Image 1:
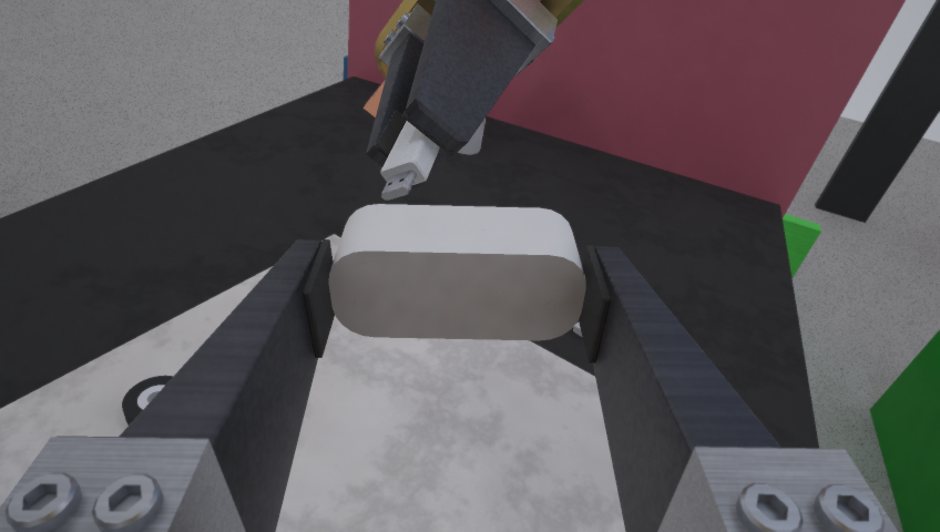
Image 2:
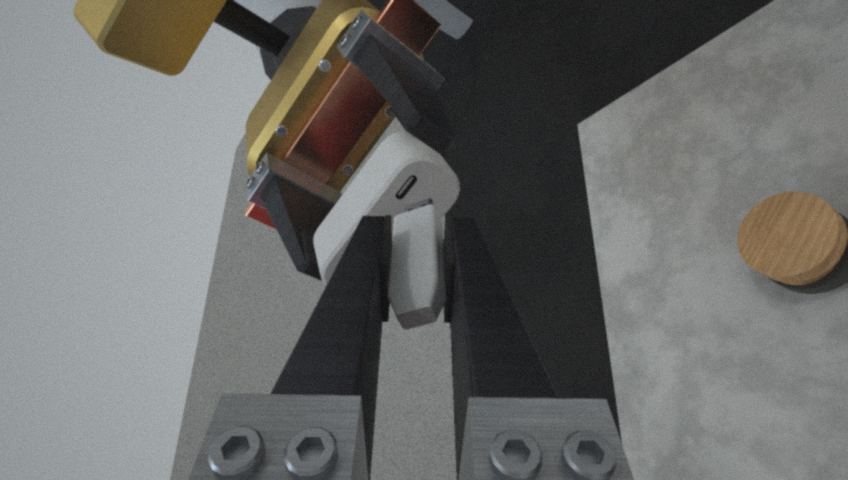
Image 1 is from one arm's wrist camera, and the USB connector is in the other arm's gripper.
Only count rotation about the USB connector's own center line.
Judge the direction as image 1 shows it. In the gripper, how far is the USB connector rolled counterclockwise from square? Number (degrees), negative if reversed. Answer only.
-22.0

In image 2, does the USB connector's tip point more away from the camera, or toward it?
away

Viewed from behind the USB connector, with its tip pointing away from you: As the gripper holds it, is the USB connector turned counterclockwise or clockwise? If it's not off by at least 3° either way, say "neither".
counterclockwise

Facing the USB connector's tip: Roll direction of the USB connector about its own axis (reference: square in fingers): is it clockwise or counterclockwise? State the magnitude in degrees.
clockwise, 22.0°
